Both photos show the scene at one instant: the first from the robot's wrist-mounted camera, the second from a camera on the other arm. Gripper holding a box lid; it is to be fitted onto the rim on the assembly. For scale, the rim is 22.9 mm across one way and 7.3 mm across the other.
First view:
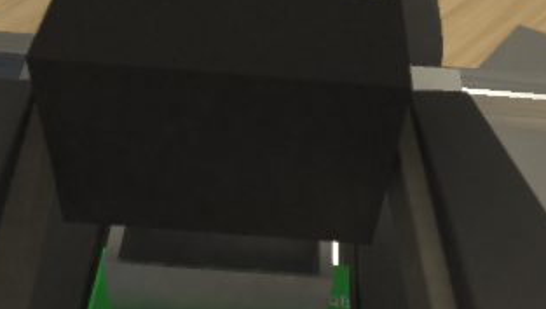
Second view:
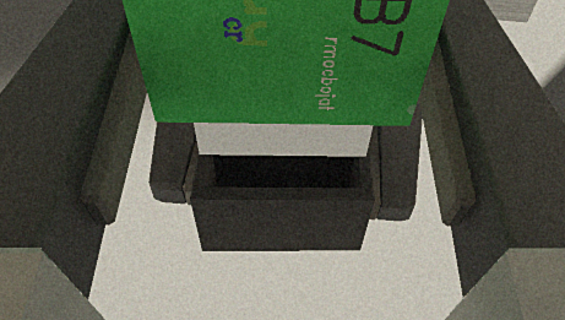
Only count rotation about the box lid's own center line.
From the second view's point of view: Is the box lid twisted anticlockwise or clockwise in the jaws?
anticlockwise

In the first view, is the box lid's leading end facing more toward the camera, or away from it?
away
